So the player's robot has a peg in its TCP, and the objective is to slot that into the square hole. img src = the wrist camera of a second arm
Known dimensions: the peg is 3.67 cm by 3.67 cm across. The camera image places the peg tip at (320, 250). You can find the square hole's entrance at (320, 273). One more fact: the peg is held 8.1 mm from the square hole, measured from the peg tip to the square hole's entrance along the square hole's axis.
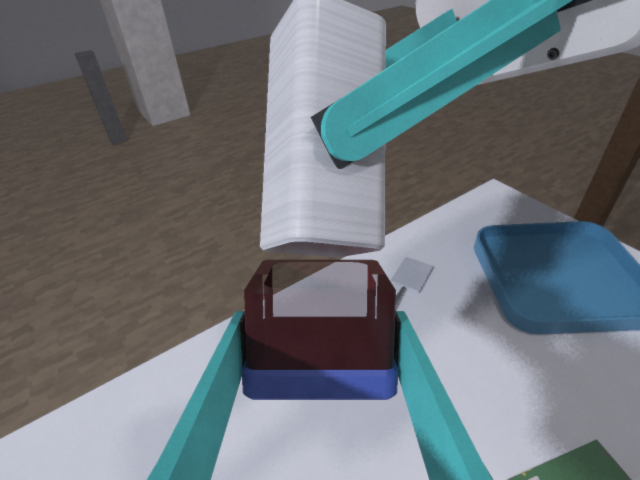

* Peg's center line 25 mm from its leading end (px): (322, 183)
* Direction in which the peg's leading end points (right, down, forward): [-0.03, 0.99, -0.15]
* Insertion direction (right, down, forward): [0.00, 0.99, 0.17]
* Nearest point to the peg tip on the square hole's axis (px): (320, 251)
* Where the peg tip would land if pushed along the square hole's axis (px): (320, 272)
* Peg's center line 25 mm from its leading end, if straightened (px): (320, 180)

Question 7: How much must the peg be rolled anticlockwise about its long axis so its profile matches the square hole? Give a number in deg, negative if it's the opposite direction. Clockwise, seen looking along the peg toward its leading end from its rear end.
-27

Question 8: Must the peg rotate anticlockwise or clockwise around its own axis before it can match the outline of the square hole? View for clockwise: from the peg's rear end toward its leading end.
Clockwise

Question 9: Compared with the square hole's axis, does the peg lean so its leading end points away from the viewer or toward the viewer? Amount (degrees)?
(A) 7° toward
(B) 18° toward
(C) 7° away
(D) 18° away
B

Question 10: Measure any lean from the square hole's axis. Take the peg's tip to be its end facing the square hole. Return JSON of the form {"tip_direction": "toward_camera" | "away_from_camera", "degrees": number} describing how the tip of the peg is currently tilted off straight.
{"tip_direction": "toward_camera", "degrees": 18}

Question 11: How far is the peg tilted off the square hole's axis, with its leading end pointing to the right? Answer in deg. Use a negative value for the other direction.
-2

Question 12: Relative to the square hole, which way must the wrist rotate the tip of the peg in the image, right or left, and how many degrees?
Right, 2 degrees

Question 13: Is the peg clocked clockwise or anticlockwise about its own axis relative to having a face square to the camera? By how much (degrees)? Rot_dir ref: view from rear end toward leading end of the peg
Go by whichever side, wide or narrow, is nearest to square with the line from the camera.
27° anticlockwise
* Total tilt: 18°
